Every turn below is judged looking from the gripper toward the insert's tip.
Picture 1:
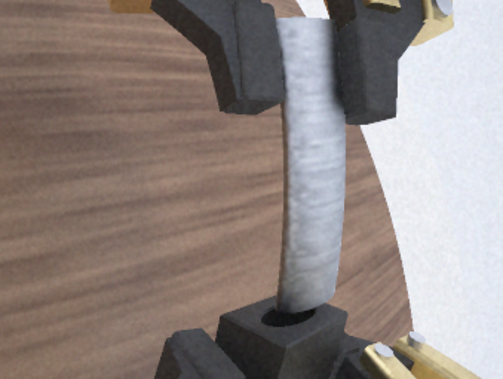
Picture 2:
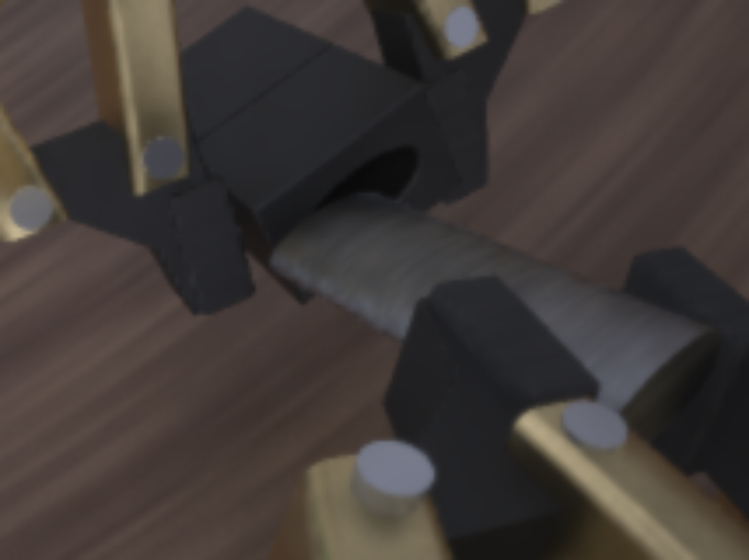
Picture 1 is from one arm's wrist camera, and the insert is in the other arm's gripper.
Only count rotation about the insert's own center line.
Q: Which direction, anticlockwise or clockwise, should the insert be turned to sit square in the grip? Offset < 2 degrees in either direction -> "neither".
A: clockwise
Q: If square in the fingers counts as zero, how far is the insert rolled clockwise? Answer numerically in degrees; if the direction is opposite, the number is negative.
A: -22
